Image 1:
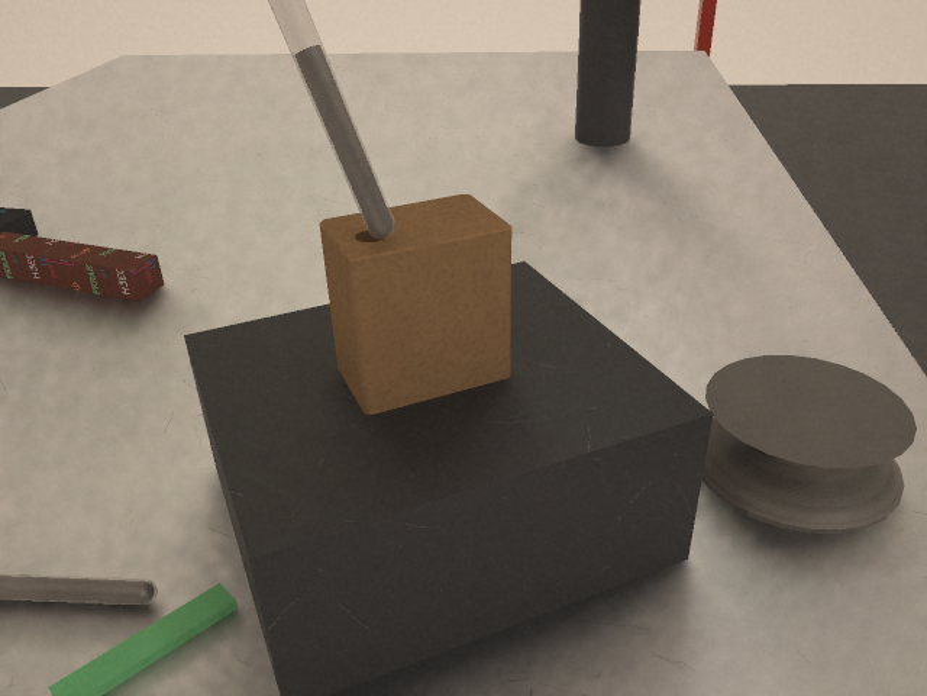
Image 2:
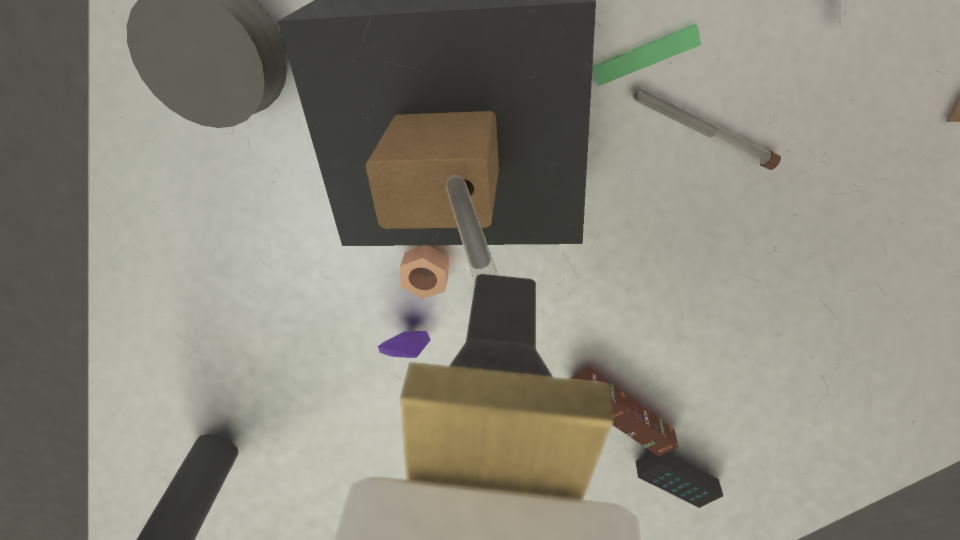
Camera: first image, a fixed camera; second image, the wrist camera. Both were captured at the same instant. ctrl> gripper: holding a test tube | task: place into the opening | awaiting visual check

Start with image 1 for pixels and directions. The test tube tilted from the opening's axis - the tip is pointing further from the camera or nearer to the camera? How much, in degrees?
Further, 1 deg
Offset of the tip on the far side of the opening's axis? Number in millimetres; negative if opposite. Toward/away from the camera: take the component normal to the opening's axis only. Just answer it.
-3
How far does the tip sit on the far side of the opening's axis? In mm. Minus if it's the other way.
-3
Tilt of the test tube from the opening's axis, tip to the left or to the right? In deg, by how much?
Right, 17 deg
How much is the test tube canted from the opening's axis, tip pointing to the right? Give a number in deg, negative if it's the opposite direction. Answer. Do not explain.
+17
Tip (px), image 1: (386, 237)
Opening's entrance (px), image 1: (370, 236)
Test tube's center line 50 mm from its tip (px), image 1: (312, 62)
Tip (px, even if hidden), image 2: (454, 180)
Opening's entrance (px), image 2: (463, 188)
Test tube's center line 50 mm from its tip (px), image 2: (478, 255)
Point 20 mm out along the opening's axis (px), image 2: (457, 214)
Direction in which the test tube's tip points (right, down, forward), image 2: [-0.20, -0.63, 0.75]
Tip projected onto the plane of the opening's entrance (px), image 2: (454, 179)
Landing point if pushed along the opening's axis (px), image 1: (386, 238)
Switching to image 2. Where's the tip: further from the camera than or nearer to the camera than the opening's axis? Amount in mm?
Nearer, 3 mm
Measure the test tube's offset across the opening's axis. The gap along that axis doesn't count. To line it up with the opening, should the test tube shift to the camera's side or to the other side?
the other side
